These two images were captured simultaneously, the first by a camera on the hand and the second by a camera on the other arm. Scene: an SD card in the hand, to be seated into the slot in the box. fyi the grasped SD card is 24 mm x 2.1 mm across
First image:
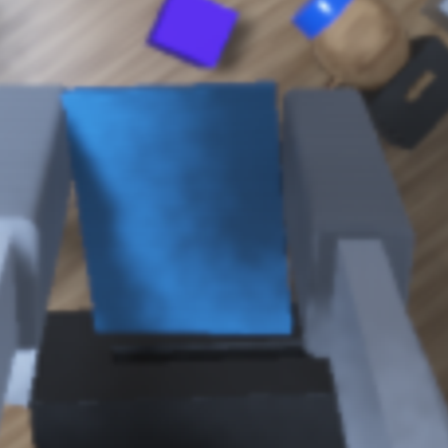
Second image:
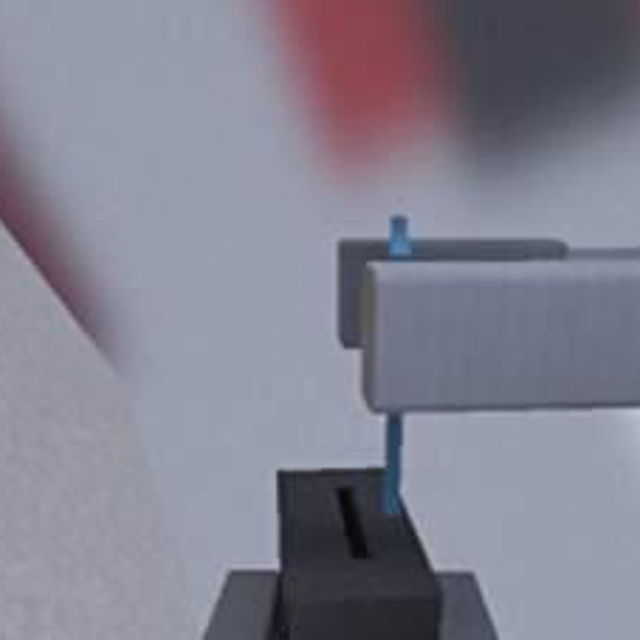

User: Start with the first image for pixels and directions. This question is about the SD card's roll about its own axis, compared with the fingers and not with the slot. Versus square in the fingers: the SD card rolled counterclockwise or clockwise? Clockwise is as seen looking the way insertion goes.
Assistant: clockwise
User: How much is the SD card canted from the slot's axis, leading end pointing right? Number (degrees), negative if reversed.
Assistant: 4
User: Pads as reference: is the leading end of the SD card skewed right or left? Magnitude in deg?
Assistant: right, 6 degrees
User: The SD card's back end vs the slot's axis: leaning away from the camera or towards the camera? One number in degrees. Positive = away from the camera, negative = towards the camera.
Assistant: 1
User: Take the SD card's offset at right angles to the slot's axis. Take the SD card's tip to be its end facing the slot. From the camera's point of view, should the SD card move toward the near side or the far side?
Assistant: Toward the far side.
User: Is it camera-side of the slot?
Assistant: Yes.
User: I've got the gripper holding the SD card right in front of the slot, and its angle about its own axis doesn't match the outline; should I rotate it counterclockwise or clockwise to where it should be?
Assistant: Rotate it 10° counterclockwise.
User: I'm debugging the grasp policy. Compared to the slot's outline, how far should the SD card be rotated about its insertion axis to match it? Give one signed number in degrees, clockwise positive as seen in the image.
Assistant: -10°
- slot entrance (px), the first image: (208, 351)
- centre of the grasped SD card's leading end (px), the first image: (192, 328)
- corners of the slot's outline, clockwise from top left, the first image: (114, 349), (301, 342), (304, 354), (114, 361)
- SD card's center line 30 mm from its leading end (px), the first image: (169, 103)
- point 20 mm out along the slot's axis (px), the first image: (205, 218)
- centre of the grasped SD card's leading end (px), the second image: (391, 473)
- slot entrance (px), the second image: (351, 517)
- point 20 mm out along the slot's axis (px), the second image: (353, 385)
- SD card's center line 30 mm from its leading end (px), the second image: (398, 250)
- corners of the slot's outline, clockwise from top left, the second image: (334, 485), (349, 484), (371, 557), (352, 557)
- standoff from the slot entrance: 8 mm
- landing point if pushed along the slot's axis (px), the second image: (389, 522)
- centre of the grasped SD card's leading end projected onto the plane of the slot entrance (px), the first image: (194, 379)
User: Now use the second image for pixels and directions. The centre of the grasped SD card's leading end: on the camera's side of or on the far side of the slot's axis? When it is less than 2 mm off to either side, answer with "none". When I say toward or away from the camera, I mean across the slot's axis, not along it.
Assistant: none
